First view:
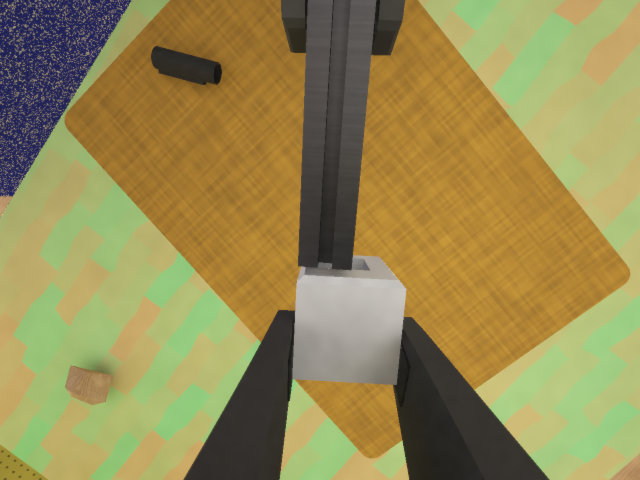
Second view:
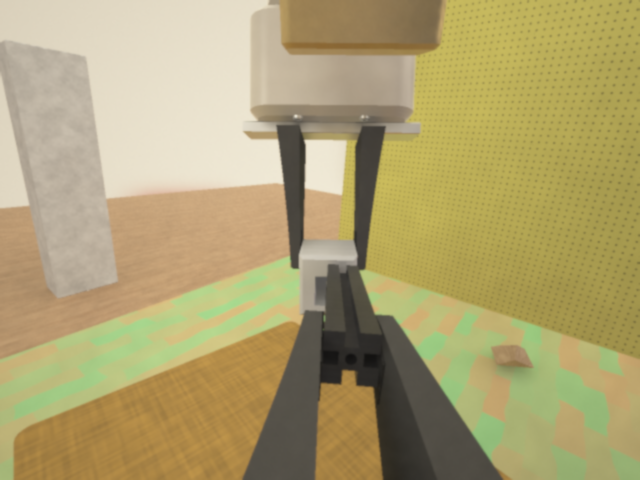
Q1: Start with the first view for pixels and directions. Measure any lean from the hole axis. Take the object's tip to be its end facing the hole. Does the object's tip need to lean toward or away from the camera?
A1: It needs to lean toward the camera.
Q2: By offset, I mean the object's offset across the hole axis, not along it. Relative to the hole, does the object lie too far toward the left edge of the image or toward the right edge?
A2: It lies too far toward the left edge.
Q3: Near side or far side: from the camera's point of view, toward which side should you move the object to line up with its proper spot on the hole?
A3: Far side
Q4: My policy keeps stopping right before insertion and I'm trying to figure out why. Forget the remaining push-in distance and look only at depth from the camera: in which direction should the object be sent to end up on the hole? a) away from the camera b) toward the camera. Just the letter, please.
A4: a
